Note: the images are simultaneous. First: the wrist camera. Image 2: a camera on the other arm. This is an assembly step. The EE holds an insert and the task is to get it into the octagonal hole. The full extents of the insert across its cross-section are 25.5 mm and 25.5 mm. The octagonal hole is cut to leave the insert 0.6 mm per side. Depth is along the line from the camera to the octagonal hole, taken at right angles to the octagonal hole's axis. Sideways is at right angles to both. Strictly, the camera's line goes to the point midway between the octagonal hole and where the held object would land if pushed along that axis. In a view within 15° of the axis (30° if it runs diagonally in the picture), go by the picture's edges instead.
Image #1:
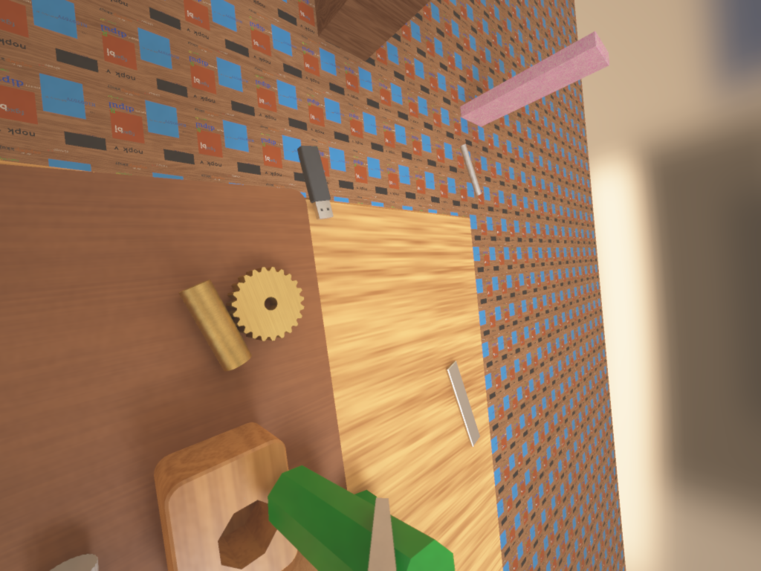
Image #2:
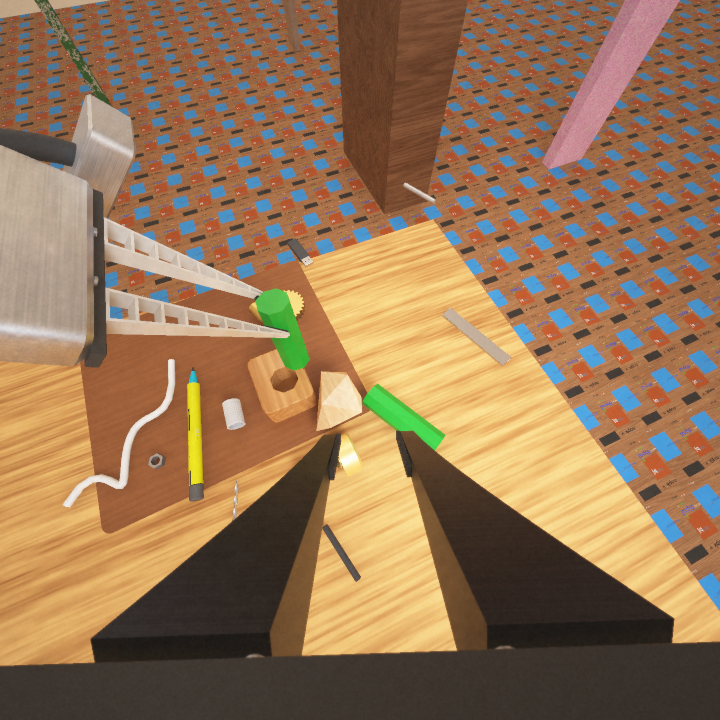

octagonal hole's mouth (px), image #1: [249, 533]
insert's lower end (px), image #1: [293, 496]
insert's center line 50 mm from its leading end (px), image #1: [353, 541]
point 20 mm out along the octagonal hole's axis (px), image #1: [266, 558]
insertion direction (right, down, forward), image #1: [-0.66, 0.06, 0.75]
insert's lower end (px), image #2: [296, 358]
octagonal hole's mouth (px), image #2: [284, 379]
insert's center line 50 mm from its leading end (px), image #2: [284, 329]
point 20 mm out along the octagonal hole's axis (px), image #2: [279, 371]
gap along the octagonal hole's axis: 9.8 mm
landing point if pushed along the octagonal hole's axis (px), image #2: [298, 363]
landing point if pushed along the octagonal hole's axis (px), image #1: [284, 488]

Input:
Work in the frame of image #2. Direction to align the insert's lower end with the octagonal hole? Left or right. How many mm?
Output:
left, 20.0 mm

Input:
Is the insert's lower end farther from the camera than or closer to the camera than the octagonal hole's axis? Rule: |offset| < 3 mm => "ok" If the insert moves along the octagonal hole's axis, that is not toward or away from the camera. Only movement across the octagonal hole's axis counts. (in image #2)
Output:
farther

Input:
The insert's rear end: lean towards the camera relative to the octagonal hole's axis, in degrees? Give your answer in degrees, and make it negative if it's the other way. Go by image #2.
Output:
-6

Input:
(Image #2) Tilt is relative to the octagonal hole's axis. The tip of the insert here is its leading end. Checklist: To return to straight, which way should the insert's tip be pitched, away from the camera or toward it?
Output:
The tip should be pitched 6° away from the camera.
